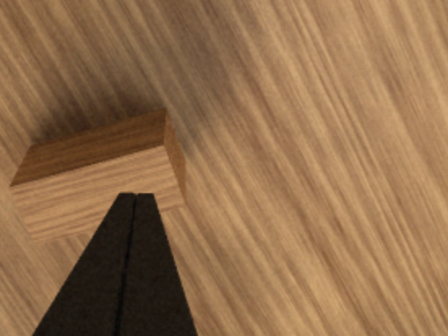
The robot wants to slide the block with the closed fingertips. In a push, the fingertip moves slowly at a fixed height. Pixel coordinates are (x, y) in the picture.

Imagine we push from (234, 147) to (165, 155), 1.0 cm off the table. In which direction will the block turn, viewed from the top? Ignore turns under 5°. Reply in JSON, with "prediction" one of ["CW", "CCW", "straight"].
{"prediction": "straight"}
